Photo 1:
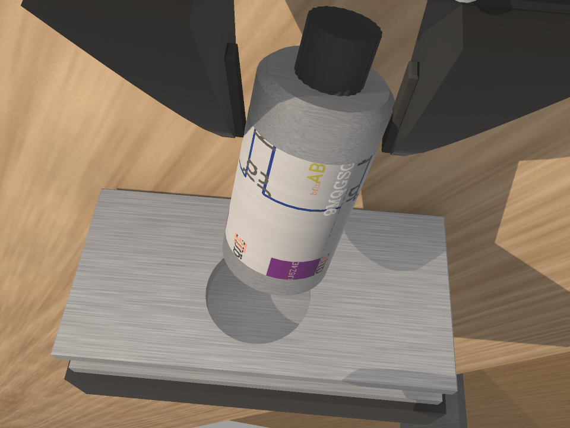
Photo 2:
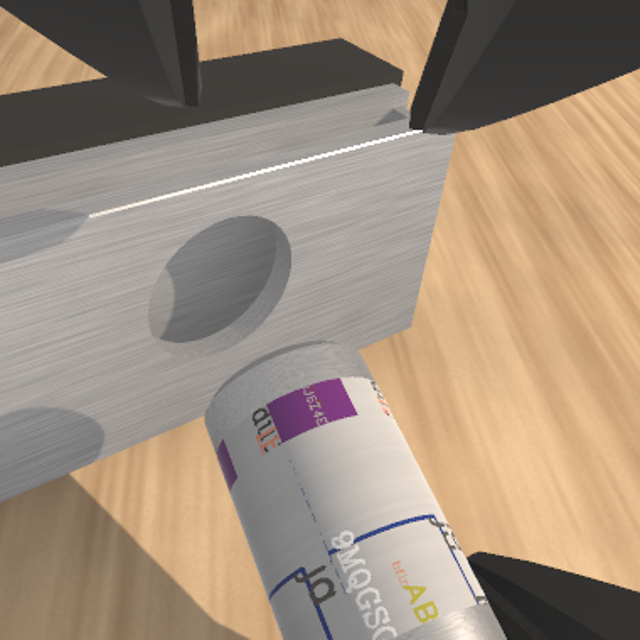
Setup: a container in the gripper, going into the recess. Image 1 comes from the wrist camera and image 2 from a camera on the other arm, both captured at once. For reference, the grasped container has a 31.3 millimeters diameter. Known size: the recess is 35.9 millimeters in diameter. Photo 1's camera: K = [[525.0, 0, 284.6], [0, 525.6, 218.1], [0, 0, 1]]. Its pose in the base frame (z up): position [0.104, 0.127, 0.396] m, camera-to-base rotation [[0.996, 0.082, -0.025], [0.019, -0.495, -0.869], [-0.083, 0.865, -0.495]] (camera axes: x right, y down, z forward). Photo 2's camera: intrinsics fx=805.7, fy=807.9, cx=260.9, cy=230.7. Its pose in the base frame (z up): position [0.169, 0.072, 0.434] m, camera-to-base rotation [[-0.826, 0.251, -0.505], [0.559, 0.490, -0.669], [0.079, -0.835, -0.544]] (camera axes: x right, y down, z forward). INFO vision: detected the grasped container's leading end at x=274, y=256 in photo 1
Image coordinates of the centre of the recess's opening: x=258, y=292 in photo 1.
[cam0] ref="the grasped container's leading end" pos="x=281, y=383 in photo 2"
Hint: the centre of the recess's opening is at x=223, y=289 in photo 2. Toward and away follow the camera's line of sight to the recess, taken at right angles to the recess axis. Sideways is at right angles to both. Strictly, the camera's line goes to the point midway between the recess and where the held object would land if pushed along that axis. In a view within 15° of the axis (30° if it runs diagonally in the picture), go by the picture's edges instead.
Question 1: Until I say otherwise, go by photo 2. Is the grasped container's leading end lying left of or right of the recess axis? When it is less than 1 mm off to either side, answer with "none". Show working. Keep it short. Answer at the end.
Leading end at x=281, y=383, recess at x=223, y=289
Gap along the axis ≈ 29.2 mm
Pushed straight in, it lands at x=200, y=297
Its miss has a component of 21.5 px left
Scale that way ≈ 4.76 px/mm
Offset = 21.5 / 4.76 = 4.5 mm
Final answer: left

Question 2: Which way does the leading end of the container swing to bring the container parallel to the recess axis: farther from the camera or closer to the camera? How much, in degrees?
farther, 9 deg

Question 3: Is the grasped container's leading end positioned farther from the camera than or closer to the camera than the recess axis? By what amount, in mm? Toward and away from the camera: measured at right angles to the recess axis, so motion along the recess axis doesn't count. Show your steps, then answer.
Photo 2: leading end at x=281, y=383, recess at x=223, y=289
Photo 1: leading end at x=274, y=256, recess at x=258, y=292
Let g be the gap along the axis, d the offset away from photo 2's camera, and s the offset to the right in photo 2
s ≈ -4.5 mm
In photo 2 it looks 19.8 mm out along the axis: 0.75 g + 0.66 d + 0.01 s = 19.8
In photo 1 it looks 9.9 mm out along the axis: 0.37 g + 0.84 d - 0.4 s = 9.9
Solving: g = 29.4 mm, d = -3.3 mm
Final answer: closer, 3.3 mm

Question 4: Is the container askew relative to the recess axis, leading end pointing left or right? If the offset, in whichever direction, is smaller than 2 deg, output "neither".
right

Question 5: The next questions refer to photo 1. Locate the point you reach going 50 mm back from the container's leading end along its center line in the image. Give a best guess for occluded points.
x=318, y=112

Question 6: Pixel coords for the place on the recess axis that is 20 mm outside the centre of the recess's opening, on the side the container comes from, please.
x=256, y=268

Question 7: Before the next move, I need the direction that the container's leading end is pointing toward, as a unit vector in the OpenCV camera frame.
[-0.21, 0.71, 0.67]

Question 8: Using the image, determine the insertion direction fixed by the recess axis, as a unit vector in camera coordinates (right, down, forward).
[-0.02, 0.50, 0.87]

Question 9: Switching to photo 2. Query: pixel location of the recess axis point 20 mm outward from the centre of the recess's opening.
x=277, y=344

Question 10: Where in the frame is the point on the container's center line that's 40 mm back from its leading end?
x=375, y=600

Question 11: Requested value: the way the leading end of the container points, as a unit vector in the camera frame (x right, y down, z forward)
[-0.36, -0.75, 0.55]

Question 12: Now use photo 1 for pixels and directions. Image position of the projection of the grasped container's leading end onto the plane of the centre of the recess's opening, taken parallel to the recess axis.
x=274, y=293
